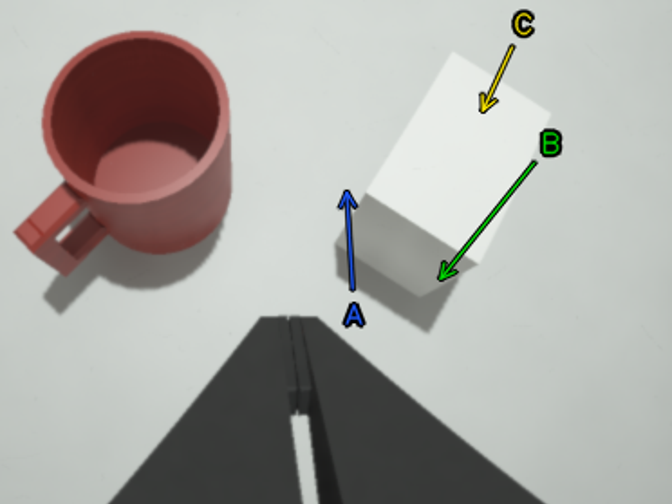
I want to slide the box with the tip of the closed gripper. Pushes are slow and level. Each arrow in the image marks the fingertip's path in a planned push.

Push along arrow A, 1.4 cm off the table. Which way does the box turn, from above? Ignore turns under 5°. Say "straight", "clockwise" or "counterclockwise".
clockwise
